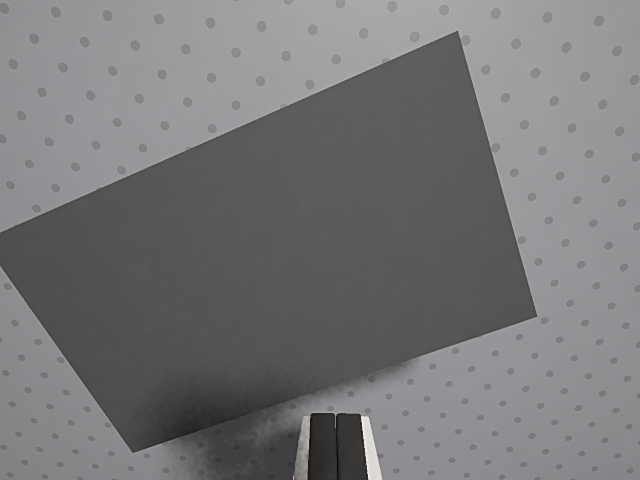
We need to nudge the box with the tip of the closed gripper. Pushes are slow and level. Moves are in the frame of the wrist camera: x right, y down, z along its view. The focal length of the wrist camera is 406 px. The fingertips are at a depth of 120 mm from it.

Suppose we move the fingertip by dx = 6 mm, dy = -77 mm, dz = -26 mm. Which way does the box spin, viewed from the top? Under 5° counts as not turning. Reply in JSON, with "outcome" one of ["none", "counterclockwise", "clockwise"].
{"outcome": "counterclockwise"}
